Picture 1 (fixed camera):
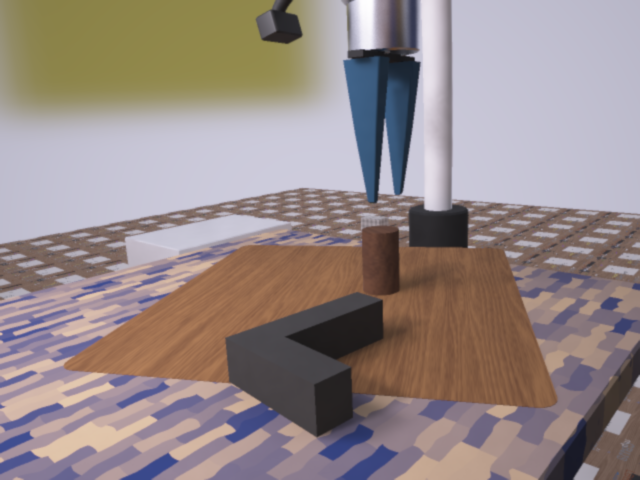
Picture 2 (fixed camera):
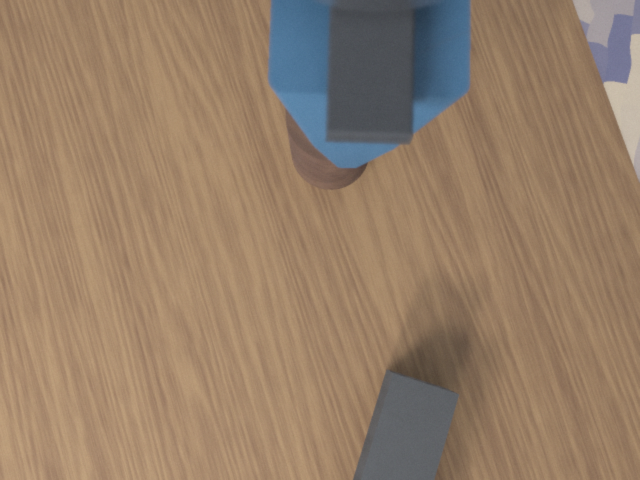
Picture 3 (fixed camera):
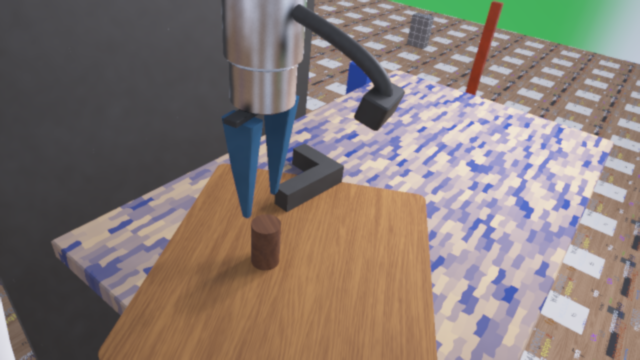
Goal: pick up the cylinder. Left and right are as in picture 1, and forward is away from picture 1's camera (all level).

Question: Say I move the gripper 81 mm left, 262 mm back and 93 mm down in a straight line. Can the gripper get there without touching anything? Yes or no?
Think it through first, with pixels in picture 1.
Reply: Path of the gripper's tip: [386, 198] to [290, 468]
Height above the table: 89 mm to -4 mm
After 190 mm, a finger hits the L-shaped part at [307, 347].
Answer: No
